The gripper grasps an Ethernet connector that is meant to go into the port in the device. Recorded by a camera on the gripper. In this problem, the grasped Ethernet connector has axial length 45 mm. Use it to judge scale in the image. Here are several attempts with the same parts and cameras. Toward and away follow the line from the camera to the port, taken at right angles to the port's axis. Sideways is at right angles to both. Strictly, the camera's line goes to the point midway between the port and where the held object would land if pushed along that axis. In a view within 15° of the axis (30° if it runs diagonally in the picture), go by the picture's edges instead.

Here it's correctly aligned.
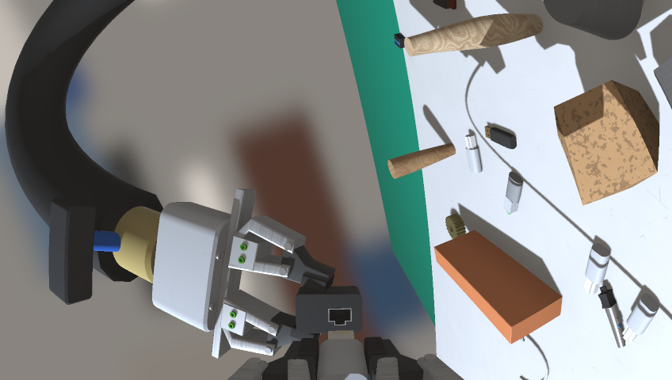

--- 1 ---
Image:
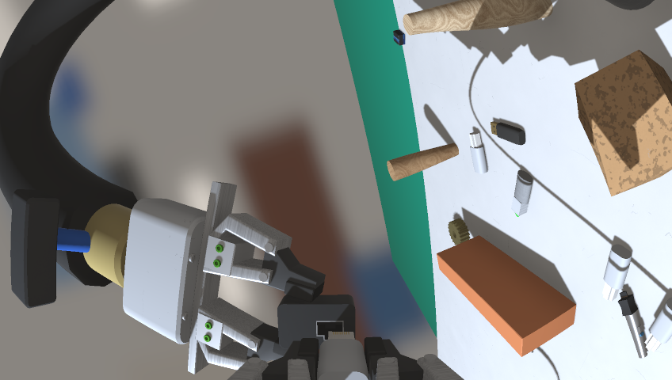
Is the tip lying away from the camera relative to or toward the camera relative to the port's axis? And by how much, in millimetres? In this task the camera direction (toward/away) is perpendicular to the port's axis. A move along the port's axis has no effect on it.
Away, 4.3 mm

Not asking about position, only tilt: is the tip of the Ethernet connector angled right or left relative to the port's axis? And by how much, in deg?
0.0°

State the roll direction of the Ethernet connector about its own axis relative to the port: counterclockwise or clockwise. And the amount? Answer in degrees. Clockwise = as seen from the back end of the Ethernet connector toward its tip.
Clockwise, 1.7°
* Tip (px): (340, 337)
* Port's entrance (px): (329, 328)
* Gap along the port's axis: 1.2 mm

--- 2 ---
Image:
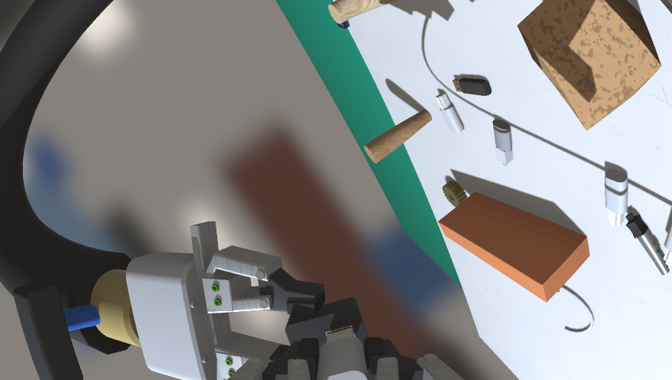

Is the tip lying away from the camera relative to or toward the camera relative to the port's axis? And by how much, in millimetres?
0.0 mm

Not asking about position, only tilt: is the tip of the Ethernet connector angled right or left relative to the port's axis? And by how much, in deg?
Right, 0.2°

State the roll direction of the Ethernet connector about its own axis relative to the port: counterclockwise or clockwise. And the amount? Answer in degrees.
0.0°
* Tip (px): (341, 336)
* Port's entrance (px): (340, 336)
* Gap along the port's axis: 1.1 mm

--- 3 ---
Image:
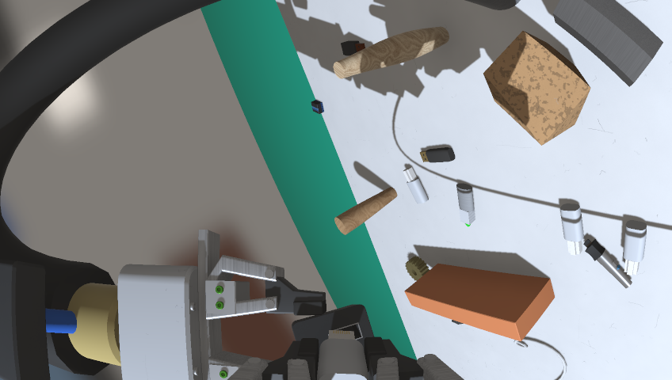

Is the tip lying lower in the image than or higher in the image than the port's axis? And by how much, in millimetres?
Lower, 1.1 mm

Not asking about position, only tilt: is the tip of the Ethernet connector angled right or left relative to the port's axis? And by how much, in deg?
Right, 8.5°

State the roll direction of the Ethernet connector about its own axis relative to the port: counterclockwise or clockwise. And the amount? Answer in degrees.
Clockwise, 18.6°
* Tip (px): (340, 336)
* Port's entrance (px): (347, 334)

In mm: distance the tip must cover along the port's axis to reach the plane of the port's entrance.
Hard to tell when looking along the axis: roughly 0 to 8 mm. A look from the side would help.

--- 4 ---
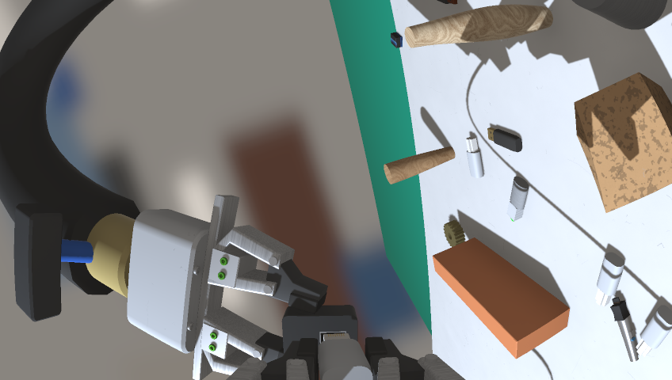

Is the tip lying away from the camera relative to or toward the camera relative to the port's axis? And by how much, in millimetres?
Toward, 1.7 mm

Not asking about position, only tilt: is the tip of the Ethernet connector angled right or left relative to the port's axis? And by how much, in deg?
Left, 4.1°

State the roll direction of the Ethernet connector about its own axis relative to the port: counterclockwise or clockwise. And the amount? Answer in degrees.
0.0°
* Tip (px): (335, 340)
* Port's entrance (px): (333, 338)
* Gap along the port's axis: 5.4 mm

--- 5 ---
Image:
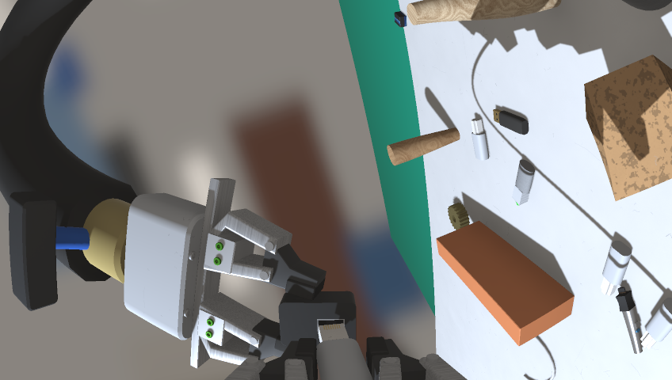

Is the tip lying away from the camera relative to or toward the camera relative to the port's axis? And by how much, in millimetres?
0.0 mm

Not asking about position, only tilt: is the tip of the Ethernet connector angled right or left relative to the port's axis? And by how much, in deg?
Left, 10.1°

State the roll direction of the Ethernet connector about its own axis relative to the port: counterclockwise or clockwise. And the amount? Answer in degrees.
0.0°
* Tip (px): (331, 330)
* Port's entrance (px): (331, 326)
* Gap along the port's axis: 3.9 mm

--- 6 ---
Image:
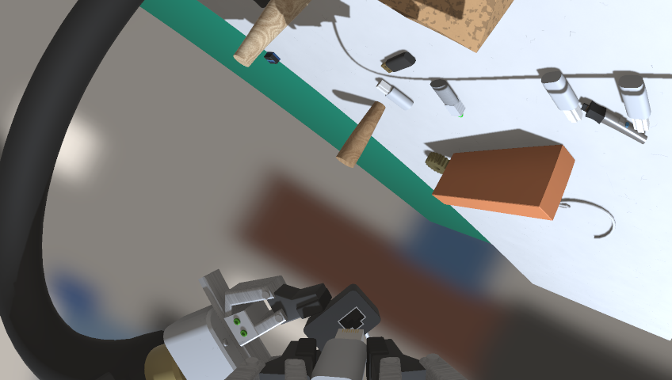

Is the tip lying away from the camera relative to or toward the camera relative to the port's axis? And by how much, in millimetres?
Away, 2.0 mm

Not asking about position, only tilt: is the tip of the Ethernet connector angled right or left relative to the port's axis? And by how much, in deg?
Right, 7.5°

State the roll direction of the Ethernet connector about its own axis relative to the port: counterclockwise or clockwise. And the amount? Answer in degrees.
Clockwise, 39.9°
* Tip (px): (351, 335)
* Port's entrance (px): (351, 319)
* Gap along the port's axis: 18.4 mm

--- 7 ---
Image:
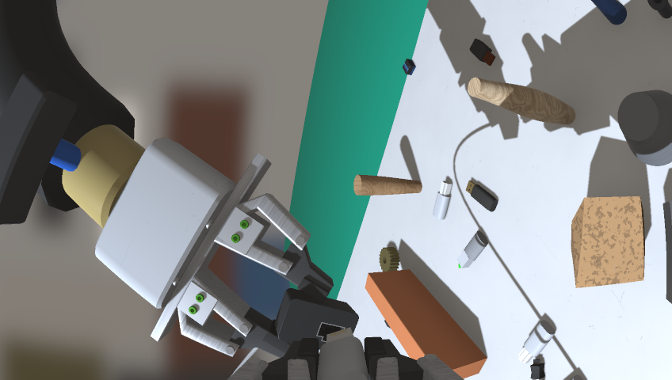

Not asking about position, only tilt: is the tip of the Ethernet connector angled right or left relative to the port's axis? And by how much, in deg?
Right, 12.3°

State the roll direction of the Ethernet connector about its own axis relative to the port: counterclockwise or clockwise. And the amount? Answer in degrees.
Counterclockwise, 38.6°
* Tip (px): (340, 336)
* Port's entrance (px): (330, 331)
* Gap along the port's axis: 9.3 mm
